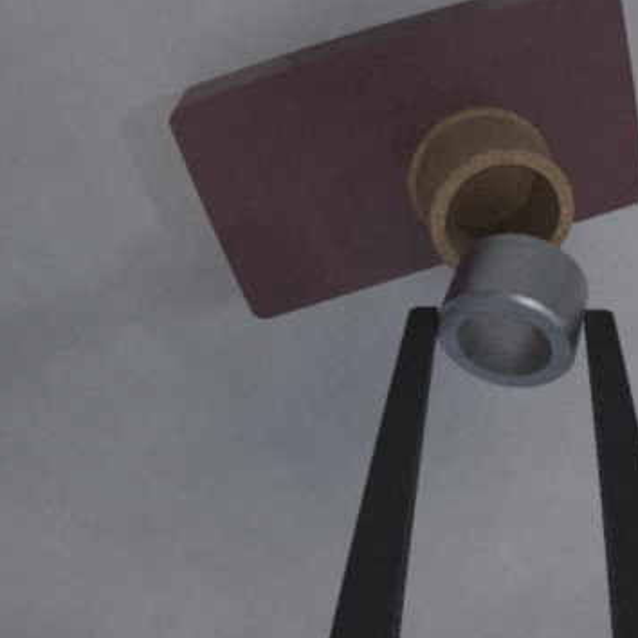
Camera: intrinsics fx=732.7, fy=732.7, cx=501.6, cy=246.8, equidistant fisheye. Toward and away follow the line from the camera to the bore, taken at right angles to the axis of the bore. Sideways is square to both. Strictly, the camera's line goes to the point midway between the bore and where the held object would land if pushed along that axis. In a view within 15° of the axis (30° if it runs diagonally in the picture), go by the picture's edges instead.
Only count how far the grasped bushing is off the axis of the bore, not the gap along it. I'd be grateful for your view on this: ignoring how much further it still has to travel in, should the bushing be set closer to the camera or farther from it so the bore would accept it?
closer
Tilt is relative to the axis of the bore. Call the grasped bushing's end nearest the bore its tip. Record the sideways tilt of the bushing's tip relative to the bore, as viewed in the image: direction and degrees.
Right, 30°
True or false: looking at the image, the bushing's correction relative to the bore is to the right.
True
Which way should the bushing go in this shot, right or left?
It should go right.
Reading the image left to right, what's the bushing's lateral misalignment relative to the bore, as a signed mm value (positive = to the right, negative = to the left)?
-3.5 mm
